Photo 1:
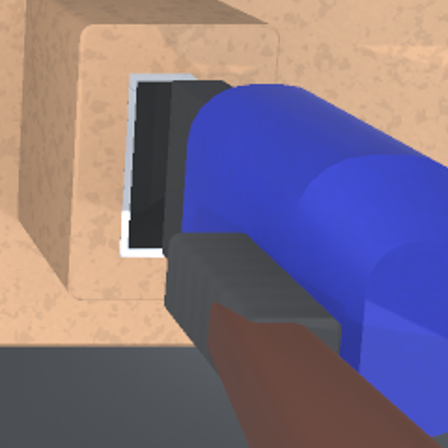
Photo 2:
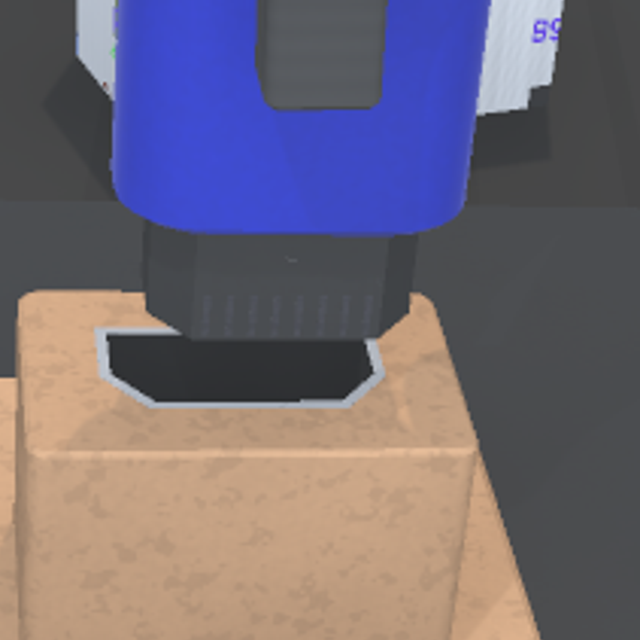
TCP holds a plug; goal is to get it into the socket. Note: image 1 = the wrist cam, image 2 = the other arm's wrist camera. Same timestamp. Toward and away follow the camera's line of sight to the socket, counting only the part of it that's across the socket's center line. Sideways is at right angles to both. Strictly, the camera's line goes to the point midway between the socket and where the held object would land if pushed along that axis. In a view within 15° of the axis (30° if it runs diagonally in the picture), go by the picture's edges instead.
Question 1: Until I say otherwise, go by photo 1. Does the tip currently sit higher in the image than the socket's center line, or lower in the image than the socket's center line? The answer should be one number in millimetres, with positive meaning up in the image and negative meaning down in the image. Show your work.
Tip at (207, 167), socket at (173, 166)
Gap along the axis ≈ 5.9 mm
Pushed straight in, it lands at (184, 148)
Its miss has a component of 20.6 px up in the image
Scale that way ≈ 8.69 px/mm
Offset = 20.6 / 8.69 = 2.4 mm
Final answer: 2.4
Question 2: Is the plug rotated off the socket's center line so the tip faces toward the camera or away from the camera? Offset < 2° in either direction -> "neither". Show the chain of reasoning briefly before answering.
Tip at (207, 167)
30 mm back along its center line: (371, 298)
If it were straight, that would be at (371, 298)
The difference has a component of 0.0 px toward the camera
At about 11.18 px/mm, that's 0.0 / 11.18 = 0.0 mm
Its back end leans asin(0.0 / 30) = 0° that way
Final answer: neither
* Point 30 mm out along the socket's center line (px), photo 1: (316, 289)
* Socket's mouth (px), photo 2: (242, 367)
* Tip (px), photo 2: (277, 309)
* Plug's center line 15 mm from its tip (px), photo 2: (292, 131)
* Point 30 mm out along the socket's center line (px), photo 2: (270, 6)
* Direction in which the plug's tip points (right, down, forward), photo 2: [-0.11, 0.83, 0.55]
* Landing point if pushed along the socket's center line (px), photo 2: (271, 375)
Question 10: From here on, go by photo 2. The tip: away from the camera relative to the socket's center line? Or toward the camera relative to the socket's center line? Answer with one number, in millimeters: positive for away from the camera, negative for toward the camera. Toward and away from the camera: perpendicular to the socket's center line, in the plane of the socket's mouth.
-0.8
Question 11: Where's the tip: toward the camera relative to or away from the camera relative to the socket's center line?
Toward
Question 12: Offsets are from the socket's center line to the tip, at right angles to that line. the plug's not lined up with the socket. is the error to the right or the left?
to the right
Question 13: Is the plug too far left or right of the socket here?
right
